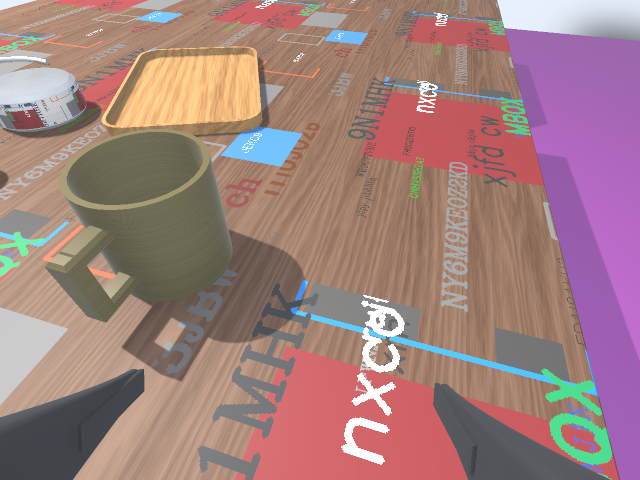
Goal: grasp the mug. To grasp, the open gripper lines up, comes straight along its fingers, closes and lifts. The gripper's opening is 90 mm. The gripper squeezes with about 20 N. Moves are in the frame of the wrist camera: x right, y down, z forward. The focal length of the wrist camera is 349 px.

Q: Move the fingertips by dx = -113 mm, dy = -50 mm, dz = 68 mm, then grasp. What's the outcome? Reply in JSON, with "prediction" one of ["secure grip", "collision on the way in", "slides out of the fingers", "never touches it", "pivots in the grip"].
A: {"prediction": "secure grip"}
